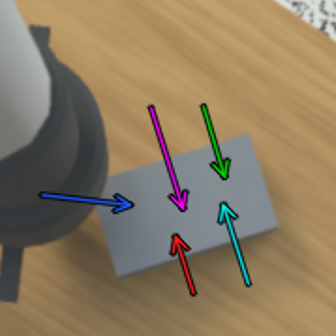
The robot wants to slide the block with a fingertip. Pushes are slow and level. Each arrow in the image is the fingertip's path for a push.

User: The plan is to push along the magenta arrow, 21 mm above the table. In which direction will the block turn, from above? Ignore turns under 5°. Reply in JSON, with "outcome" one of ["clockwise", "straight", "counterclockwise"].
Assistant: {"outcome": "straight"}
